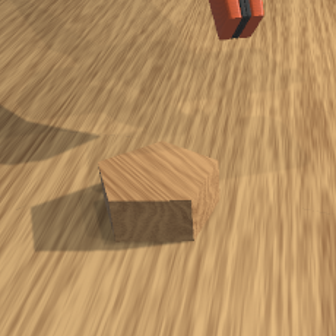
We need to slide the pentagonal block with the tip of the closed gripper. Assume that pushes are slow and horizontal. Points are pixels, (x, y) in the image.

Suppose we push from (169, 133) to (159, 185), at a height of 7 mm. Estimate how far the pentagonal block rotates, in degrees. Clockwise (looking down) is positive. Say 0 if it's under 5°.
0
